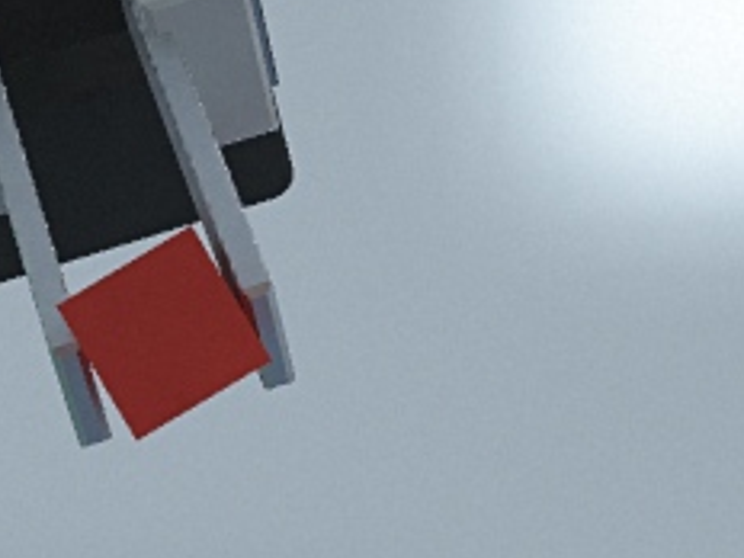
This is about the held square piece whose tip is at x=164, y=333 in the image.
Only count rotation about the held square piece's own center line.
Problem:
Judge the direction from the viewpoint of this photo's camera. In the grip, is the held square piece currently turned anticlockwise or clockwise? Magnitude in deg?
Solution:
13 degrees anticlockwise
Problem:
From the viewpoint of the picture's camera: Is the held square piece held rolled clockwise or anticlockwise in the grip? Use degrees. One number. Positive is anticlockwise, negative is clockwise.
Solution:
+13
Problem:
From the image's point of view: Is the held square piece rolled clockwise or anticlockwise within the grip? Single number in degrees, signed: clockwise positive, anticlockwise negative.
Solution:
-13
